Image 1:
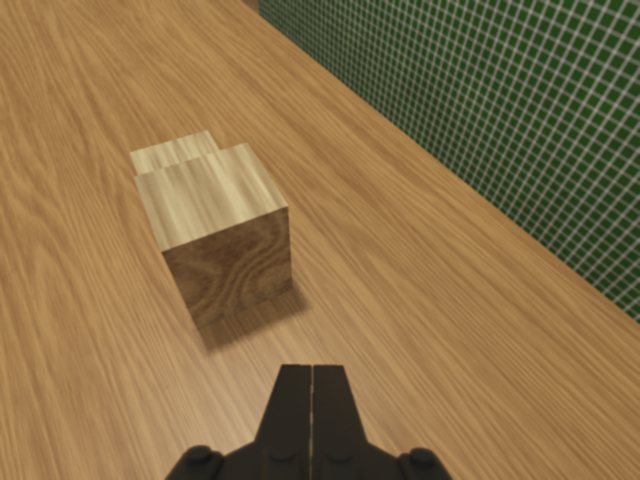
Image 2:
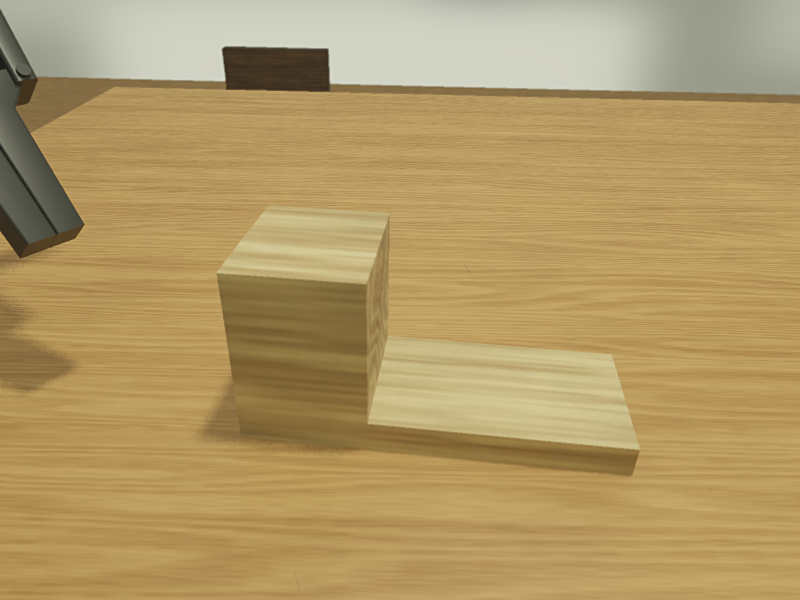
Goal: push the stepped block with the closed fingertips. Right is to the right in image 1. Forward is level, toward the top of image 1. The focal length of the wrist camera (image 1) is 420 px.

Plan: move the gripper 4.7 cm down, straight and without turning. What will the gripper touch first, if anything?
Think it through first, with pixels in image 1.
Path of the gripper's tip: (312, 384) to (311, 424)
Height above the table: 5.9 cm to 1.2 cm
Nothing is in the way.
Answer: Nothing
